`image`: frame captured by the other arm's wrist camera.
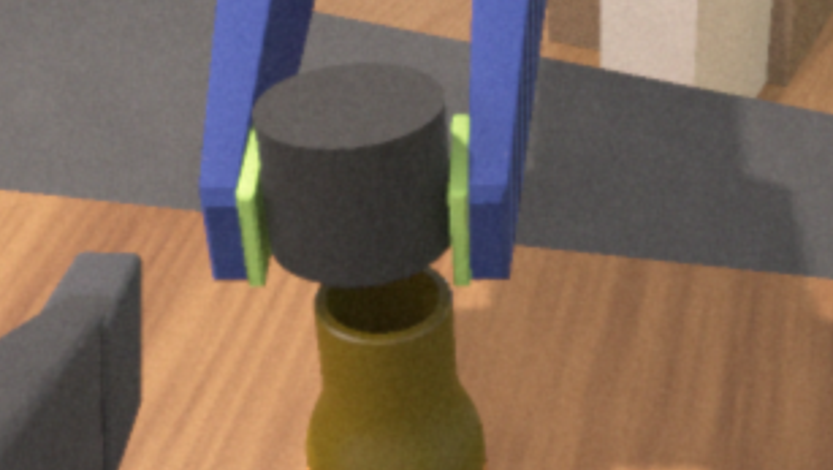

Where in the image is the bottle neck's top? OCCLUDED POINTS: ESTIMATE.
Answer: (382, 296)

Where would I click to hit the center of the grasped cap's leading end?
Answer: (362, 238)

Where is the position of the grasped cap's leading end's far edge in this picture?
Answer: (359, 193)

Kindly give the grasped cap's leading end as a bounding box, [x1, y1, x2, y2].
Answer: [270, 192, 455, 288]

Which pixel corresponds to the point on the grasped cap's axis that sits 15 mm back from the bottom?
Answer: (352, 144)

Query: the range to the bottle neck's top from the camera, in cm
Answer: 23.8 cm

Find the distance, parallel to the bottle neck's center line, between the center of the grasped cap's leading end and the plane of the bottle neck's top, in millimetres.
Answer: 10.5 mm

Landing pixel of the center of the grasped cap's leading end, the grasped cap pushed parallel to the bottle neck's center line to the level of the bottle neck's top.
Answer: (367, 296)

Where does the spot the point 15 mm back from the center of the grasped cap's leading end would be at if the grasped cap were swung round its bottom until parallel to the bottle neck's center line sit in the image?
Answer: (354, 149)

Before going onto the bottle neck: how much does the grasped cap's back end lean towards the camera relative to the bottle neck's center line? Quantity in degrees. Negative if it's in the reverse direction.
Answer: -6

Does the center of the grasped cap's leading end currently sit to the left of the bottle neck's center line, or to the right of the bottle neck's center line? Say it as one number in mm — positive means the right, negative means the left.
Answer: -2.1

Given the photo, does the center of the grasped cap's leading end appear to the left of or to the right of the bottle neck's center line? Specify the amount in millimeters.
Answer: Left, 2.1 mm
